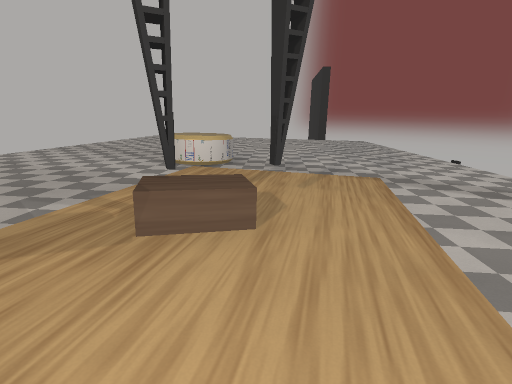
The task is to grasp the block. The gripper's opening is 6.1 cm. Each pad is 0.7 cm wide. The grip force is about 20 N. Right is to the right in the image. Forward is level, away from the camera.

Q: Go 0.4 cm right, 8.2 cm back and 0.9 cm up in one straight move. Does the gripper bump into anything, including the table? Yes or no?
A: No
